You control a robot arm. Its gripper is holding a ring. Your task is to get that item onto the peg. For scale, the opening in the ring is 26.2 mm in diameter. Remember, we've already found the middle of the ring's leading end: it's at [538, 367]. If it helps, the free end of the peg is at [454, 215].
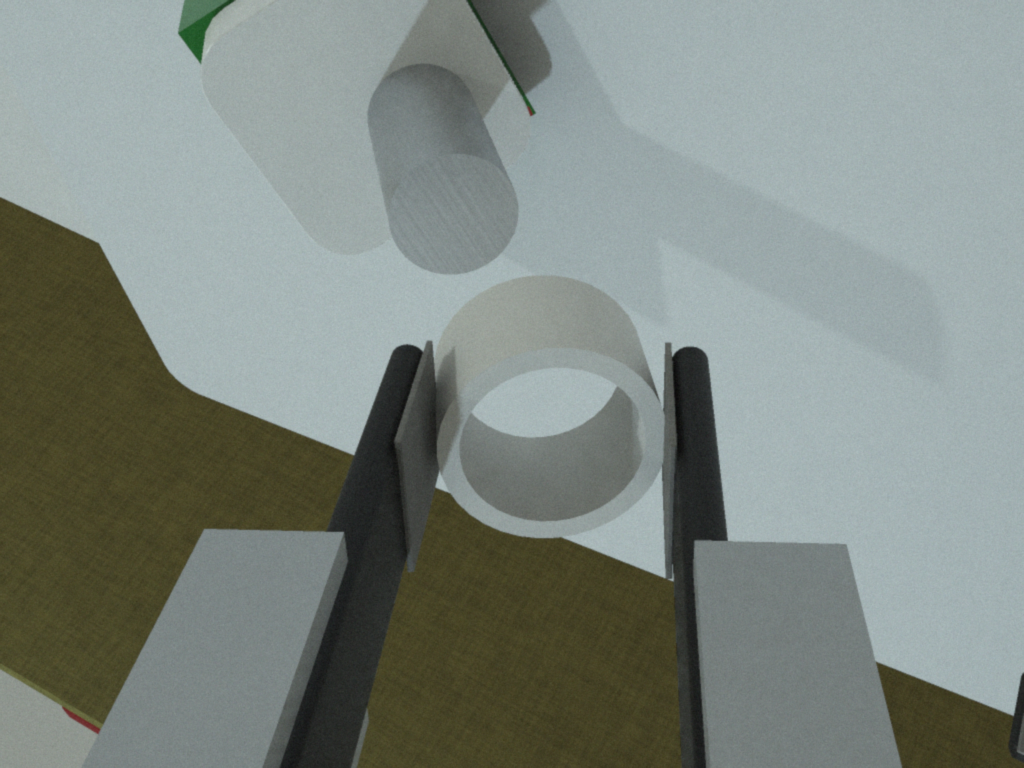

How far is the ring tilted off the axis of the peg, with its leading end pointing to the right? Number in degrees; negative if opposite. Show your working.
Leading end at [538, 367]
20 mm back along its center line: [551, 441]
If it were straight, that would be at [565, 440]
The difference has a component of 13.2 px to the left
At about 7.09 px/mm, that's 13.2 / 7.09 = 1.9 mm
Its rear end leans asin(1.9 / 20) = 5° that way, so its leading end points to the right
Answer: 5

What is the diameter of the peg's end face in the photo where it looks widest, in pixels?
131 px

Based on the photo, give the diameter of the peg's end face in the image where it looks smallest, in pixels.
119 px

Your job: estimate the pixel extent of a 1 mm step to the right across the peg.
5.1

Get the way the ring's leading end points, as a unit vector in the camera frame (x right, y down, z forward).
[-0.07, -0.53, 0.84]

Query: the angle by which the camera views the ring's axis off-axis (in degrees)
32°

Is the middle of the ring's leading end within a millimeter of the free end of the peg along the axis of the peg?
No

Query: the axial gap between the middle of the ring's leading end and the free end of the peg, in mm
60.4 mm

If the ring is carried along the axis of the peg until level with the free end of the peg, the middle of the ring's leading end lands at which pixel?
[479, 209]

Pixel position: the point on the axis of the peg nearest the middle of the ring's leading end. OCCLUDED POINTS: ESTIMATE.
[506, 375]
